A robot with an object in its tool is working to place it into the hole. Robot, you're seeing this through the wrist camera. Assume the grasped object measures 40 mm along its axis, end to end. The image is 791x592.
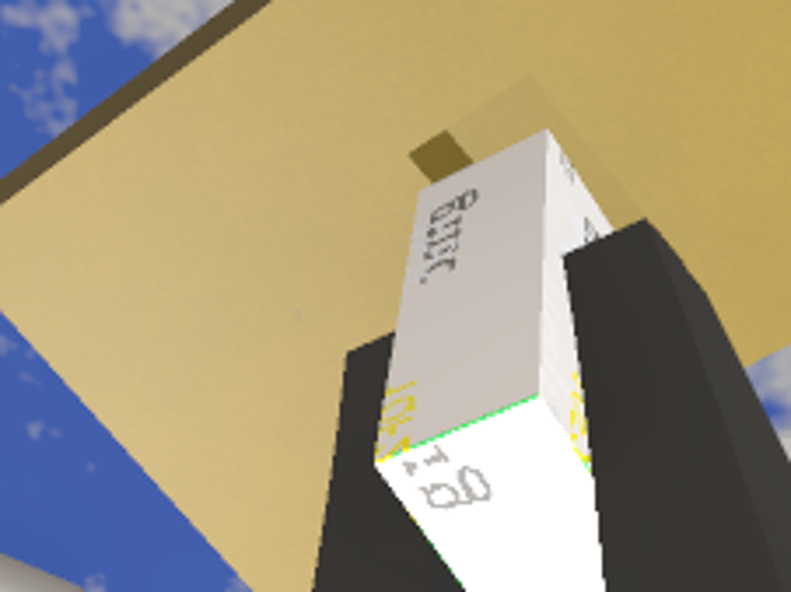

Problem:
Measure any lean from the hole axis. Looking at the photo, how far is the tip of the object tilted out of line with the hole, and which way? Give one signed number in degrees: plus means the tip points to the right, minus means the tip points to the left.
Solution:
-3°

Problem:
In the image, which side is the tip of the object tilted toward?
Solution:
Left

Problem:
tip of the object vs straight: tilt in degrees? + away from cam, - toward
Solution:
-2°

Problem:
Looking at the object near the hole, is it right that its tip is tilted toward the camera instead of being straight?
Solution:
Yes

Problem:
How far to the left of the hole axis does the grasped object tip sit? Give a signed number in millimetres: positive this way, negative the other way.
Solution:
-0.8

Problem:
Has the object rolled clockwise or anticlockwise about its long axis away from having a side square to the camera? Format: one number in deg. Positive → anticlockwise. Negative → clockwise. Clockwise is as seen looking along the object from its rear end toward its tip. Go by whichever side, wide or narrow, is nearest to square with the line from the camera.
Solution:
+31

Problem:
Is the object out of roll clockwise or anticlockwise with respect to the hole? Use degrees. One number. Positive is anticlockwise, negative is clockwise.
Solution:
-7

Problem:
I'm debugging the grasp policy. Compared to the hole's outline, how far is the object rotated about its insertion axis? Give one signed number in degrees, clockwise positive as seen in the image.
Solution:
7°
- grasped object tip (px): (545, 255)
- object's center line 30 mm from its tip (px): (539, 461)
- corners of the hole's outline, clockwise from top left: (407, 154), (529, 73), (684, 263), (558, 334)
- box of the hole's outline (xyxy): [407, 73, 684, 334]
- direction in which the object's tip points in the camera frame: [0.23, -0.44, 0.87]
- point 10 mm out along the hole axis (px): (535, 259)
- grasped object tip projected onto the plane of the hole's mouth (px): (551, 215)
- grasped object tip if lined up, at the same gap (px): (537, 247)
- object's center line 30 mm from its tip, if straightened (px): (515, 448)
